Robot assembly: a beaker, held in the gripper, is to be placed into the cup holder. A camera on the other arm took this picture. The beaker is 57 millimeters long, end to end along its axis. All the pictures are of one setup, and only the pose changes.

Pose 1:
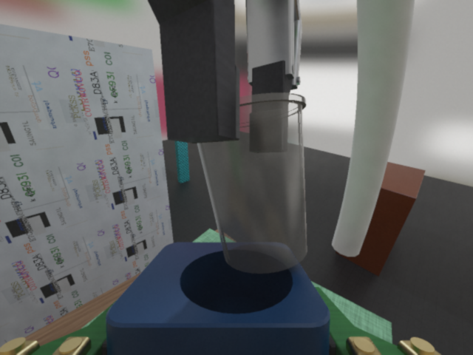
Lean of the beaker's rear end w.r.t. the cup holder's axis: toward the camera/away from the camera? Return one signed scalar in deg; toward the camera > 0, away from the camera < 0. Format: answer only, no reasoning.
+3

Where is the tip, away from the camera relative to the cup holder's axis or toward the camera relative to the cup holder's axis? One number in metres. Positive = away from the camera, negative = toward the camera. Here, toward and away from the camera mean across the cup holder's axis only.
+0.013

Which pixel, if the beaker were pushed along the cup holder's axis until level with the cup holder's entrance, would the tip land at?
(264, 257)

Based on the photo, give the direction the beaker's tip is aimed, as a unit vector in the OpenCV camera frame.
[0.14, 0.98, 0.10]

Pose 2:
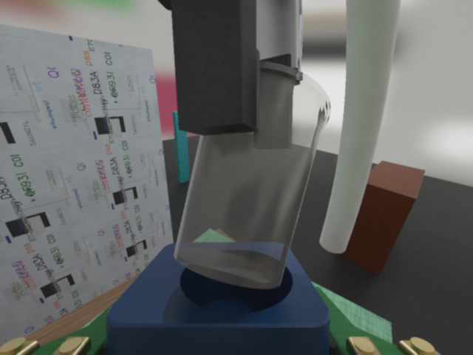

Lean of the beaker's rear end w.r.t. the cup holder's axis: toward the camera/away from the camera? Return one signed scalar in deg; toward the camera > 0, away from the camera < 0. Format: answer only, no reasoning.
-15

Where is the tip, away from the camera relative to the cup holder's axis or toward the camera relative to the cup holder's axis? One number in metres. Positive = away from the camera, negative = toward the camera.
-0.008

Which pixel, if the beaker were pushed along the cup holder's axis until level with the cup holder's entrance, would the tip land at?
(227, 286)

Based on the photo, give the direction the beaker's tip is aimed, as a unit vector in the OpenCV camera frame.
[-0.24, 0.95, -0.19]

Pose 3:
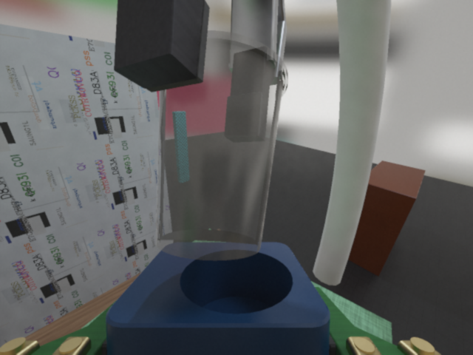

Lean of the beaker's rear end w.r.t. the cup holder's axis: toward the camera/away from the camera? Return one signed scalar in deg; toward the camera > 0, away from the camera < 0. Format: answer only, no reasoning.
-7

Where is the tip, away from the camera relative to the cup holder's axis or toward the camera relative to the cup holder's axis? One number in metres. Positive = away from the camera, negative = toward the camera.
-0.003

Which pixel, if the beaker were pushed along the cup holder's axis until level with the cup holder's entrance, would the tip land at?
(210, 279)

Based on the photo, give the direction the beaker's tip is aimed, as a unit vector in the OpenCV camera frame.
[-0.08, 0.99, -0.07]

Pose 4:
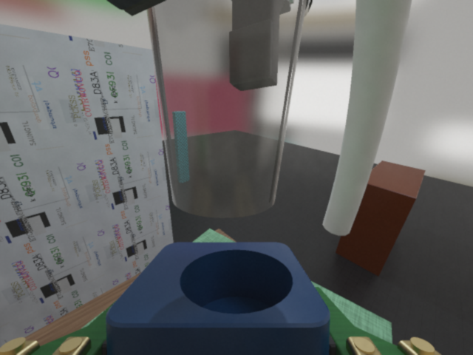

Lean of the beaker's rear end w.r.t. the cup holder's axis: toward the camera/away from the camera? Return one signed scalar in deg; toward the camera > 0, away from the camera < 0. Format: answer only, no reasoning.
+11

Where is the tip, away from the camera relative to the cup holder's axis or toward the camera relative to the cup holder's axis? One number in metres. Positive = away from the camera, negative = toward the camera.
-0.002

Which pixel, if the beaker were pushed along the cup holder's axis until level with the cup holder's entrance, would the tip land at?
(224, 275)

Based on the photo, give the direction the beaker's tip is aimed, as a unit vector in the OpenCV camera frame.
[-0.03, 0.97, 0.24]

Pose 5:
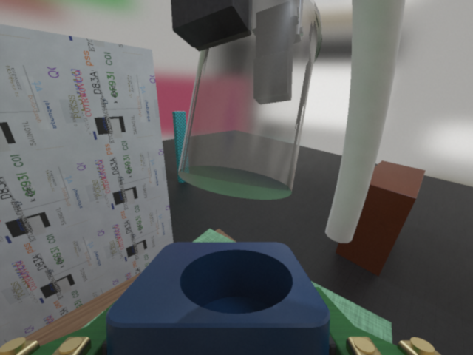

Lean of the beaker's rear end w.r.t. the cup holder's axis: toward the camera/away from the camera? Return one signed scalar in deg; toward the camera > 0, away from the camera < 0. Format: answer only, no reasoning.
-20

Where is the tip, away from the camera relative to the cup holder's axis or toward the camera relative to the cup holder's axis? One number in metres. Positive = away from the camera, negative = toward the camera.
-0.009

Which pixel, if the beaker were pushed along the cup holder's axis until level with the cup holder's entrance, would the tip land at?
(234, 288)

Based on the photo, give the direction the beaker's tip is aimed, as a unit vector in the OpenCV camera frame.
[-0.17, 0.95, -0.28]

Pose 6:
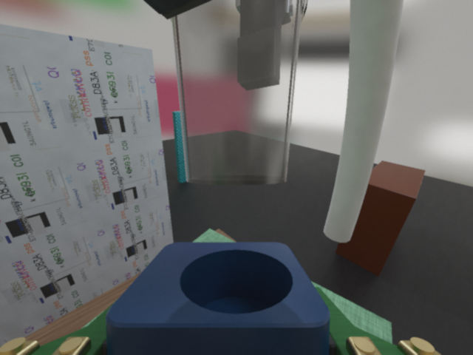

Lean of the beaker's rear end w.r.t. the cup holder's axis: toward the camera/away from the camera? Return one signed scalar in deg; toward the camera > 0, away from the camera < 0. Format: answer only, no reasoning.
0

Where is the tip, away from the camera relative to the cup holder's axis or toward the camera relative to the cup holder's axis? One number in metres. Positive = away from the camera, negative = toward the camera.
0.000

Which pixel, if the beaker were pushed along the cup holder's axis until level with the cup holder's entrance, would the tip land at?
(236, 272)

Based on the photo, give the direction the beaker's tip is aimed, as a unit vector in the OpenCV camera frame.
[0.00, 1.00, 0.06]

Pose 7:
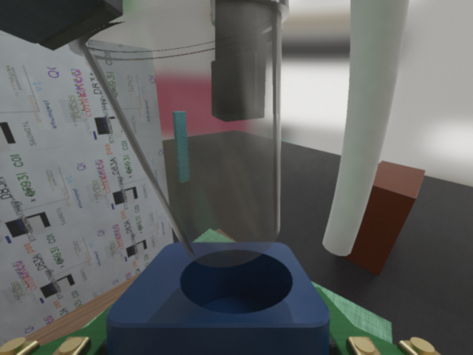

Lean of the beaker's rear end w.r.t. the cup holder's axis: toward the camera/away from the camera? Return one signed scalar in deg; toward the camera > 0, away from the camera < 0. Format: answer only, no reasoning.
+23

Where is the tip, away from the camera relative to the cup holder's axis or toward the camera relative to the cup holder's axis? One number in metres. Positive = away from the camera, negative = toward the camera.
-0.001

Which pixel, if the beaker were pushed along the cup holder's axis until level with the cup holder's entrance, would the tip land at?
(230, 274)

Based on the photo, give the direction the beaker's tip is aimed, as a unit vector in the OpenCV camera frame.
[0.17, 0.88, 0.44]

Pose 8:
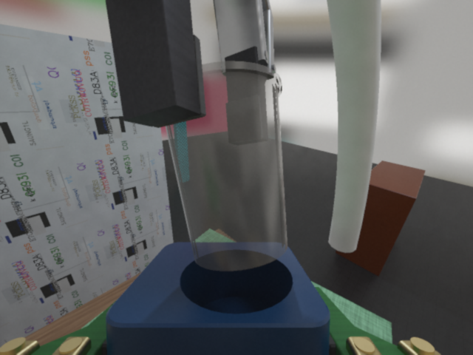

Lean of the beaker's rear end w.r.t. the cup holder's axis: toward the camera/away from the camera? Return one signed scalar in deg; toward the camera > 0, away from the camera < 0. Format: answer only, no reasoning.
-3

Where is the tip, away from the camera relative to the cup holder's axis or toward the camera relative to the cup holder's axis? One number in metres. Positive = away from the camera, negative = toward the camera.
+0.003

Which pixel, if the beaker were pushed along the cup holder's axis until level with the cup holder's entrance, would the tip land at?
(240, 269)

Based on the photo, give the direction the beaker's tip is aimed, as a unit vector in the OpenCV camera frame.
[0.14, 0.99, 0.01]
